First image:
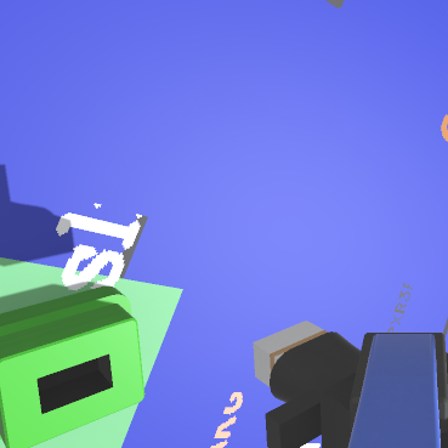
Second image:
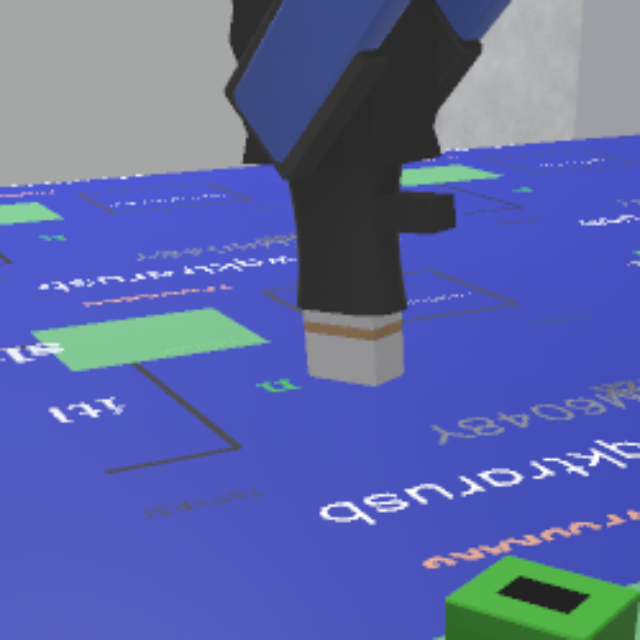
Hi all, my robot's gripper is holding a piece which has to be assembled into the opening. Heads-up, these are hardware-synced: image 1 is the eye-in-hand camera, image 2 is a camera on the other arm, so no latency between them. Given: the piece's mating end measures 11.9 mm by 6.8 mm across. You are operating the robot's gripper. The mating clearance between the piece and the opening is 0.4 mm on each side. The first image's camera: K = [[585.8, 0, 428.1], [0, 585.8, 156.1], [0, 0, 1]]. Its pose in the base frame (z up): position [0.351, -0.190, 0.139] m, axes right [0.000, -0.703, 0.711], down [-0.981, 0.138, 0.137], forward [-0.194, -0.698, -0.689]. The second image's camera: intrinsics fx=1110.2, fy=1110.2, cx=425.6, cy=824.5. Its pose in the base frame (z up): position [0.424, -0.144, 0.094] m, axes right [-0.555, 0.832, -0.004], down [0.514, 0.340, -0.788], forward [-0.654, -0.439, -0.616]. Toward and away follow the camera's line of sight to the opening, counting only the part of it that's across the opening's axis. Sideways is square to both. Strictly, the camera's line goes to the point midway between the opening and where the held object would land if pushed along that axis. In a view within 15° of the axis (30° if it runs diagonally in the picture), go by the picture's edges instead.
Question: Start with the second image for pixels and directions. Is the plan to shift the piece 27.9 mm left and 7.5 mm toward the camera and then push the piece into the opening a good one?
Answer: Not yet. That move goes the wrong way. Move the piece 27.9 mm right and 7.5 mm toward the camera. Then slide it straight in.

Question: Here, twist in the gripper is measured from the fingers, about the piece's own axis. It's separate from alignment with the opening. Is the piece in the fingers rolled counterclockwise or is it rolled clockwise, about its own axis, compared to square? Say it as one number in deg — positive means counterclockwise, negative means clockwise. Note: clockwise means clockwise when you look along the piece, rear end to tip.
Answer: 0
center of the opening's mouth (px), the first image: (76, 383)
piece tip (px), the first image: (280, 346)
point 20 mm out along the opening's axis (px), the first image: (111, 429)
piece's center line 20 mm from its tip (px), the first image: (348, 389)
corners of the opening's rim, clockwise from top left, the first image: (36, 378), (109, 353), (113, 387), (41, 414)
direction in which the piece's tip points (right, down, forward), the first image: [-0.74, -0.14, 0.66]
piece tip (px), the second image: (356, 375)
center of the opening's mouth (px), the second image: (543, 594)
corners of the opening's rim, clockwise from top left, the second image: (495, 593), (519, 575), (591, 595), (568, 614)
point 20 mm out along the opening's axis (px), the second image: (552, 465)
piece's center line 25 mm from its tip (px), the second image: (343, 172)
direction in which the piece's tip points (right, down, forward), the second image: [0.03, 0.80, 0.59]
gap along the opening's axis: 30.0 mm
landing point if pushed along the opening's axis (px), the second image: (364, 571)
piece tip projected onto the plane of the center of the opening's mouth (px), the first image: (209, 299)

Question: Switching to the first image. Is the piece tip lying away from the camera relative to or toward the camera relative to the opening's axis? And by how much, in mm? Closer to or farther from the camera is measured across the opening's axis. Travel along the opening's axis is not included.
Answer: away, 7.6 mm

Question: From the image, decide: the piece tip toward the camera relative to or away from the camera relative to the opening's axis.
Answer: away
